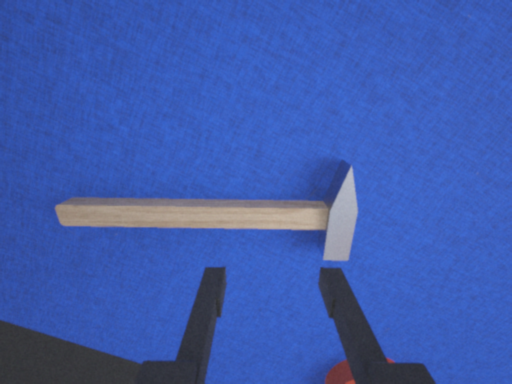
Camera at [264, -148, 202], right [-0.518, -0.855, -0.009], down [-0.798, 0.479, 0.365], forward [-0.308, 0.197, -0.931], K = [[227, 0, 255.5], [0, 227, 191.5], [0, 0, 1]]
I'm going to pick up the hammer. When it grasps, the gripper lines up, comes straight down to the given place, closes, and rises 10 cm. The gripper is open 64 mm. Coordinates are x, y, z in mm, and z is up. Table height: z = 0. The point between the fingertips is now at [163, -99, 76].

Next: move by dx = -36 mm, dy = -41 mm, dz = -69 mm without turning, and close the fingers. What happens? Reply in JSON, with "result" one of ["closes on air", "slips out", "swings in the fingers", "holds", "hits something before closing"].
{"result": "holds"}

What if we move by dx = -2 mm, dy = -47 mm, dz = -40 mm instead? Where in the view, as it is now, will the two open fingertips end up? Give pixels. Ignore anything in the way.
[281, 219] and [359, 219]

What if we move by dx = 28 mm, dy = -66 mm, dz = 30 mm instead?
[300, 222] and [435, 222]

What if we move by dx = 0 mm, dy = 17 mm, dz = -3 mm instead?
[206, 282] and [295, 282]

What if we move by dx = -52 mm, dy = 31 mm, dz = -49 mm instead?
[236, 288] and [301, 289]

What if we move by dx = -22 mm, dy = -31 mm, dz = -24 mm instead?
[278, 257] and [359, 257]

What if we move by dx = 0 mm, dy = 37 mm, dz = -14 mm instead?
[189, 282] and [271, 282]

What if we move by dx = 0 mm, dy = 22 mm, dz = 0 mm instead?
[200, 287] and [290, 288]

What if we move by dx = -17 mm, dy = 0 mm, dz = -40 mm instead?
[243, 256] and [316, 257]
